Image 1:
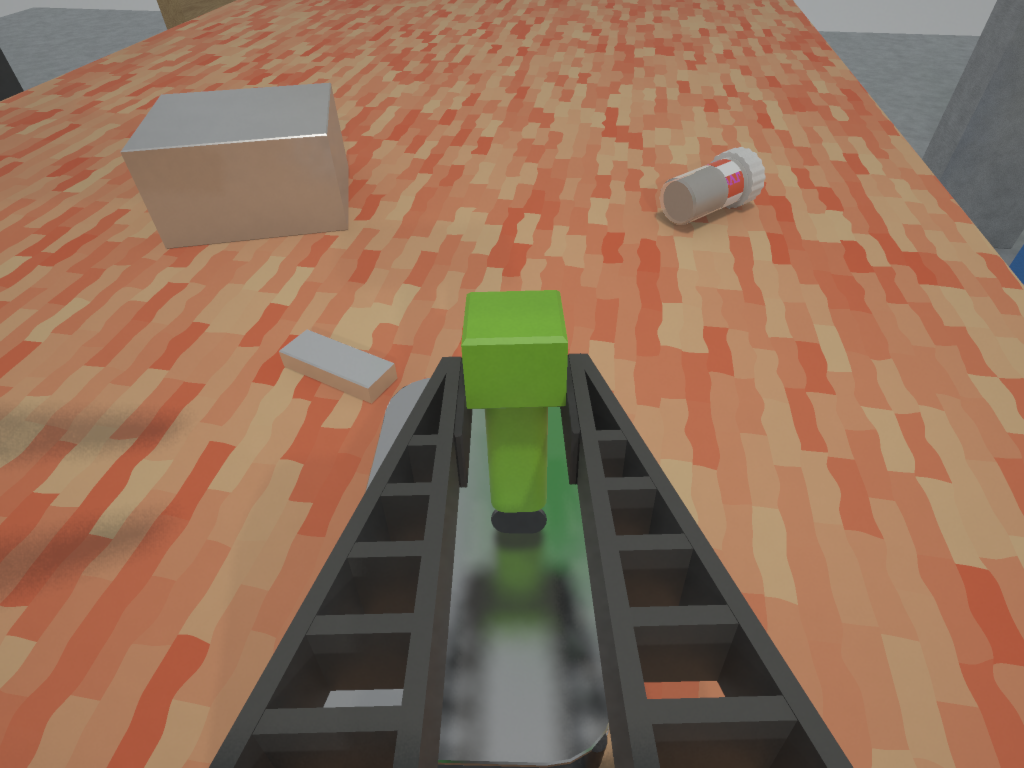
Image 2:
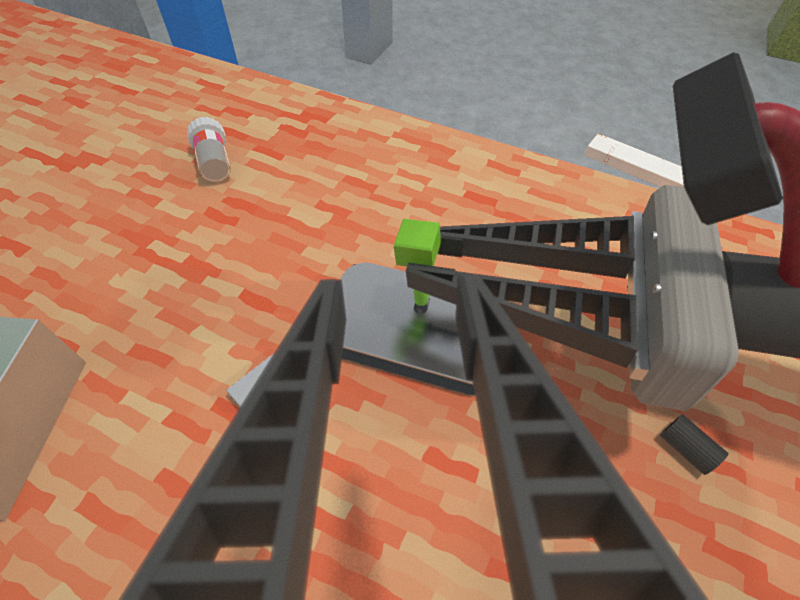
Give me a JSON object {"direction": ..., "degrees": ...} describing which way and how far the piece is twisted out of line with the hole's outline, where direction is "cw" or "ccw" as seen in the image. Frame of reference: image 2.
{"direction": "ccw", "degrees": 2}
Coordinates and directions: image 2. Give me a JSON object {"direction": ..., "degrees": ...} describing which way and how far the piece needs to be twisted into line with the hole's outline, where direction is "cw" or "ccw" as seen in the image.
{"direction": "cw", "degrees": 2}
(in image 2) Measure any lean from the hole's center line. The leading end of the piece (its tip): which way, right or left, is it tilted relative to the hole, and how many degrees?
Right, 6°
